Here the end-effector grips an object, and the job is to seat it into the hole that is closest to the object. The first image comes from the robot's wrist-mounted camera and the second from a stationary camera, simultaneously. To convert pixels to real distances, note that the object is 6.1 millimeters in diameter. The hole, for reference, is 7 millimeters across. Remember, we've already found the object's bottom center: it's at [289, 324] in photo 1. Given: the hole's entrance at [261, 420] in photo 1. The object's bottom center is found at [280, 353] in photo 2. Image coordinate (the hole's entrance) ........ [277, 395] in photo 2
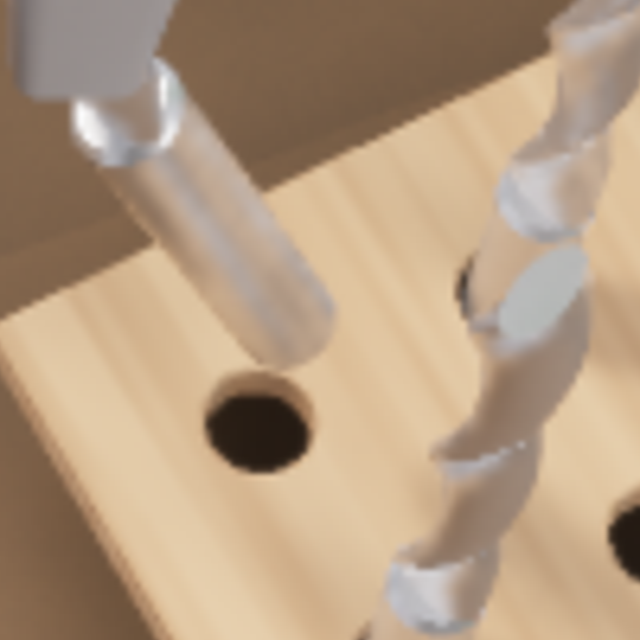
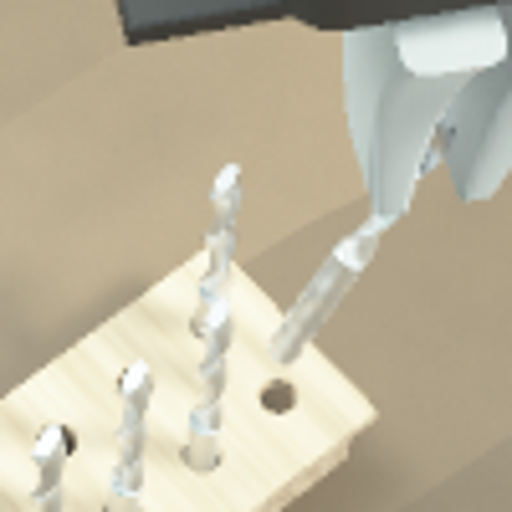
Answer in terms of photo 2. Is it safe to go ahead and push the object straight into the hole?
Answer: No. Swing the object's back end 18° to the left and 11° toward the viewer, pivoting on its bottom. Move the object 0.6 mm to the right. Then guide it straight in.

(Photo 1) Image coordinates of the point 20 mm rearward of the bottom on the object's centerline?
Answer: [190, 194]

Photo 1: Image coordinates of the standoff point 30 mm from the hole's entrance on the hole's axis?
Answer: [305, 200]

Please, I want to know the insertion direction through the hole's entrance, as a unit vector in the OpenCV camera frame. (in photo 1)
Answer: [-0.05, 0.29, 0.96]

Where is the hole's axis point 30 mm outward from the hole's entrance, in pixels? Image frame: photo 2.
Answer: [289, 317]

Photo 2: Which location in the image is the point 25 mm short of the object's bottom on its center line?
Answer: [337, 274]

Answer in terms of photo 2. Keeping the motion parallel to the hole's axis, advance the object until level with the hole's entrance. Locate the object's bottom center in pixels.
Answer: [275, 393]

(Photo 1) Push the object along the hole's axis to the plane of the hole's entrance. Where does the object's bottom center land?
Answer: [267, 429]

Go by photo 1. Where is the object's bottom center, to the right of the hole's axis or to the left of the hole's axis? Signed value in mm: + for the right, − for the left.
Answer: 0.5

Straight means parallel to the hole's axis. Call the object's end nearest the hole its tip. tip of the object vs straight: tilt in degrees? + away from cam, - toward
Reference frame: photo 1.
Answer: +8°

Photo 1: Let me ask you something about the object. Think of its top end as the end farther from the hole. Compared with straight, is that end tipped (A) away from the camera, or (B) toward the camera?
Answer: B
